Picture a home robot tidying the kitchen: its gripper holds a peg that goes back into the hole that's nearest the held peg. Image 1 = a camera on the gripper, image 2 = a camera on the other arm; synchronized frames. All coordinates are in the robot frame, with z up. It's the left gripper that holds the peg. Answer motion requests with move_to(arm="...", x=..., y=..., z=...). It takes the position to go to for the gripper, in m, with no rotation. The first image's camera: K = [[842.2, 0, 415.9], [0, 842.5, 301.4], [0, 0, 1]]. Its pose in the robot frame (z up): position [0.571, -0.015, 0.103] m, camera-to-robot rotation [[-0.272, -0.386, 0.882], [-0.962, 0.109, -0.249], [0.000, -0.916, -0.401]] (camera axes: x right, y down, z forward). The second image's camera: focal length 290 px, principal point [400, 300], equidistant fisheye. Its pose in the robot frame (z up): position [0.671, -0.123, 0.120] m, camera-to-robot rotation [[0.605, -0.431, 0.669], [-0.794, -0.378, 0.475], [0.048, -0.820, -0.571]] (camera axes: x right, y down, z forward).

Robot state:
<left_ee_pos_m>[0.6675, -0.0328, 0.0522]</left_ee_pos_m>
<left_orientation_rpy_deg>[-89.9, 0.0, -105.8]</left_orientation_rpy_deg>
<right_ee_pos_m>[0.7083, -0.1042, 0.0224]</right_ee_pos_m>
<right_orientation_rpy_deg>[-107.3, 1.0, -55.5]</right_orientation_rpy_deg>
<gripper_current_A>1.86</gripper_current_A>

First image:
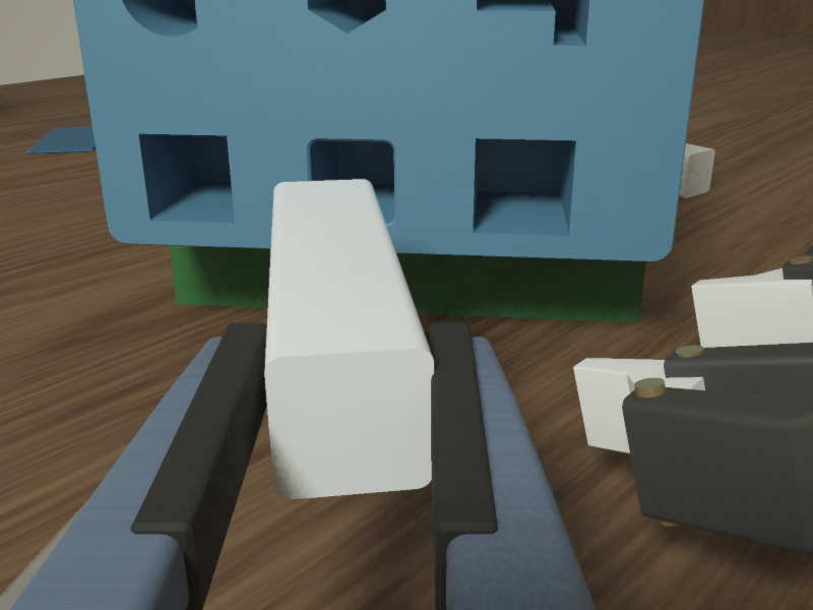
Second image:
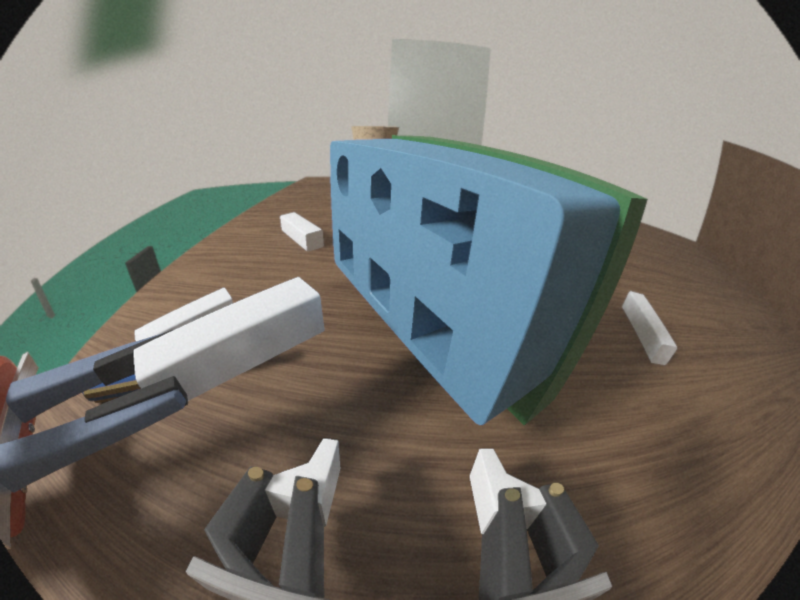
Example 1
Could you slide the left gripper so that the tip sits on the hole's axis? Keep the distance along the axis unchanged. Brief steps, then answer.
Now at [0.6675, -0.0328, 0.0522]
Move by [0.0001, 0.0001, 0.0000]
x: 0.6675 + 0.0001 = 0.6676
y: -0.0328 + 0.0001 = -0.0327
z: 0.0522 + 0.0000 = 0.0522
Answer: move_to(arm="left", x=0.6676, y=-0.0327, z=0.0522)
